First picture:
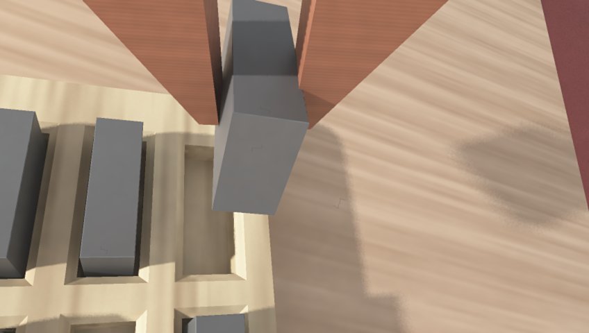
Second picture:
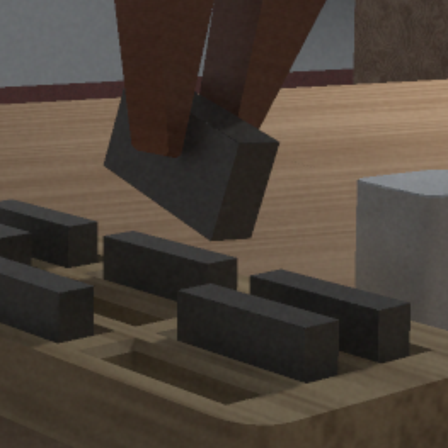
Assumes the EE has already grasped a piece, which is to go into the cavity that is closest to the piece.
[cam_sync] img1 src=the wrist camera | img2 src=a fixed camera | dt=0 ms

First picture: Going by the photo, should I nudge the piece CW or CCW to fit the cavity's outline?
Nudge it 5° CCW.
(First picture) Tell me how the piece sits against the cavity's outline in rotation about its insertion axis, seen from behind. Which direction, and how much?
Clockwise, 5 degrees
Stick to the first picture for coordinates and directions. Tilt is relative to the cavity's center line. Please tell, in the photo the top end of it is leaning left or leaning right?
left
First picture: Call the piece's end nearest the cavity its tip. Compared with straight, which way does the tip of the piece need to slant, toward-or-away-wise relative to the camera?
Away from the camera
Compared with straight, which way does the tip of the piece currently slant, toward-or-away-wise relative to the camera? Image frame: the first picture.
Toward the camera
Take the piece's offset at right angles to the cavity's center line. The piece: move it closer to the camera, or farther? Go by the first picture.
Farther
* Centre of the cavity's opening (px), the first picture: [210, 203]
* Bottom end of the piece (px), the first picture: [241, 143]
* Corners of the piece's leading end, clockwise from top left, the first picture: [216, 87], [263, 94], [274, 215], [211, 210]
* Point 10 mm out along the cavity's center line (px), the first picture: [218, 187]
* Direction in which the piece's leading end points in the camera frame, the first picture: [-0.26, 0.68, 0.69]
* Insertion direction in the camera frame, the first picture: [-0.34, 0.44, 0.83]
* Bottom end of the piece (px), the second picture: [174, 201]
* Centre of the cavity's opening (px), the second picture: [177, 369]
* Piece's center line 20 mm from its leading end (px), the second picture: [200, 108]
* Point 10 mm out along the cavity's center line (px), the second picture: [178, 319]
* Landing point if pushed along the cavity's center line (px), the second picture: [172, 367]
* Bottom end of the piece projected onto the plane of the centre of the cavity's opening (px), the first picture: [210, 208]
